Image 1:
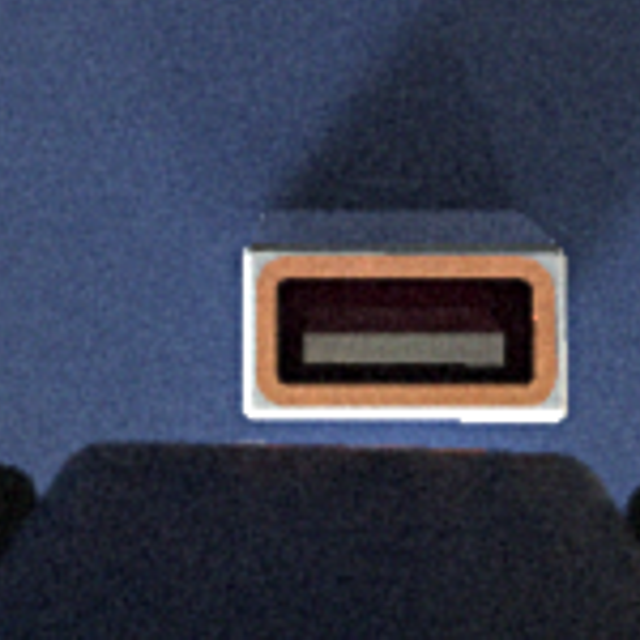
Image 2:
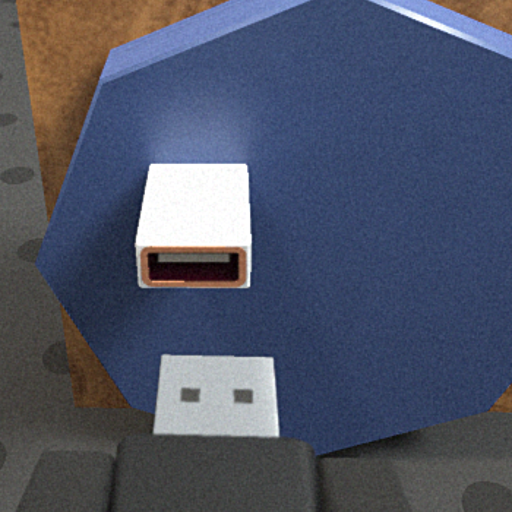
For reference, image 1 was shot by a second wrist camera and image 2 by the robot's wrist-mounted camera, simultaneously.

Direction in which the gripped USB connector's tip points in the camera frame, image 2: [0.03, -0.49, 0.87]
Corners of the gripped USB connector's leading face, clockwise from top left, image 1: [173, 439], [489, 447], [489, 574], [169, 565]
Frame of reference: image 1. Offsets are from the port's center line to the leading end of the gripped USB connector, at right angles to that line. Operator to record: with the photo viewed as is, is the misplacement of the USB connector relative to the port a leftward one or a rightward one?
Leftward
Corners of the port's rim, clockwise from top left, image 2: [147, 251], [239, 252], [239, 281], [148, 281]
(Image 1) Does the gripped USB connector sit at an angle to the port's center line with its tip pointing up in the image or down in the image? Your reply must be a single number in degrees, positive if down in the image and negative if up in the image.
0
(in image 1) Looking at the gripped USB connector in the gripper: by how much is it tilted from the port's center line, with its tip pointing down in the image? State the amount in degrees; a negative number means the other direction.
0
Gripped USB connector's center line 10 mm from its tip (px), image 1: [329, 568]
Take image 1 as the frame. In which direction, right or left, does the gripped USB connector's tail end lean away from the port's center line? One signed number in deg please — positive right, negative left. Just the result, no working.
0
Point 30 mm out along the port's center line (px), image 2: [181, 448]
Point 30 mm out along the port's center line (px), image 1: [431, 443]
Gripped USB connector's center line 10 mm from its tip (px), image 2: [215, 446]
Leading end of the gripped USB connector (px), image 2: [217, 369]
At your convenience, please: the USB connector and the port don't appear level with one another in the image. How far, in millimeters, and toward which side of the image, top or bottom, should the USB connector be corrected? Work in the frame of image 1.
Toward the top, 3.5 mm
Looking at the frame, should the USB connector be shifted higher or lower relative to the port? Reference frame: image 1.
Higher
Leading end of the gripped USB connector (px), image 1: [330, 506]
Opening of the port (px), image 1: [404, 331]
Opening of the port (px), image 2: [193, 266]
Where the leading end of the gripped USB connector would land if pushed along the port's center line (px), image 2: [219, 245]
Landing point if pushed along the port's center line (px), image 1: [331, 408]
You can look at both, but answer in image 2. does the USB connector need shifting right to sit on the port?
no
